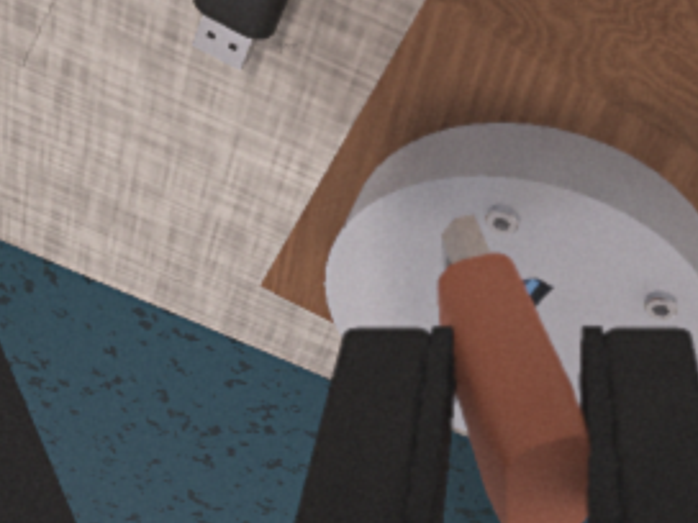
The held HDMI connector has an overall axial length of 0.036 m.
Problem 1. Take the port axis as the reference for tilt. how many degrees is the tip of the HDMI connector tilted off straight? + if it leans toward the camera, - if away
-14.5°
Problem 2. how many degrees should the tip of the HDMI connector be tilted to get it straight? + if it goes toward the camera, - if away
+14.5°
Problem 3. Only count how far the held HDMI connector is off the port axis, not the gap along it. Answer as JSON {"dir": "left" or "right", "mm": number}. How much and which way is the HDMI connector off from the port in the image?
{"dir": "left", "mm": 9.8}
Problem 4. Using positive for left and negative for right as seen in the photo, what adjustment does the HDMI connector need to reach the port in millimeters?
-9.8 mm
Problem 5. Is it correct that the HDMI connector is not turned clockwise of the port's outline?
Yes
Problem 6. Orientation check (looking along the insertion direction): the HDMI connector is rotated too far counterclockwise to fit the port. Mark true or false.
True
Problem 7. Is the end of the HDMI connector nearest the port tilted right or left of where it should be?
left
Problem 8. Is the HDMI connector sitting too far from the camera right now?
No
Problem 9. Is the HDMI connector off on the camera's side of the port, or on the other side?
the camera's side
